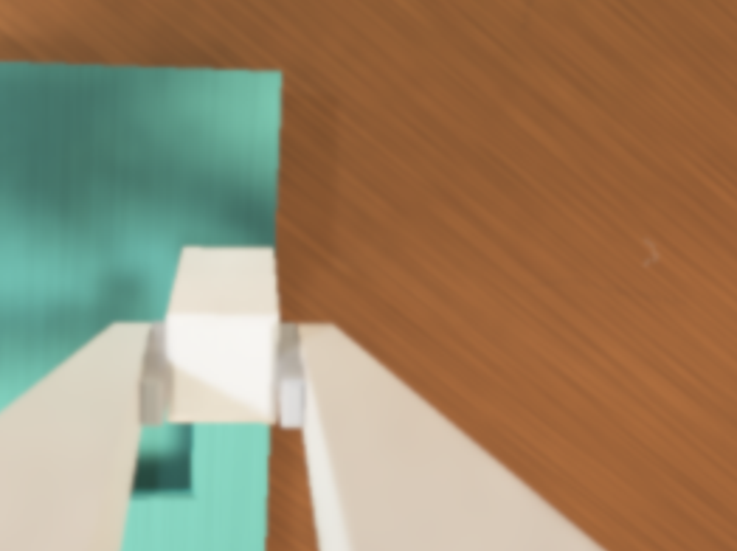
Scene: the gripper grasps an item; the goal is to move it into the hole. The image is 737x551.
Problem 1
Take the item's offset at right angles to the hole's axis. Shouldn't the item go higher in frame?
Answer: No
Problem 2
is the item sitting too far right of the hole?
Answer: yes
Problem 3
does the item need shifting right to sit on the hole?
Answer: no
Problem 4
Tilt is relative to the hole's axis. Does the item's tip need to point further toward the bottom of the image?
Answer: Yes
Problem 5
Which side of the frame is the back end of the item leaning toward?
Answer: Left
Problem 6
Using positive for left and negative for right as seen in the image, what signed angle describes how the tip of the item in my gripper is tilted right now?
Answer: -10.5°
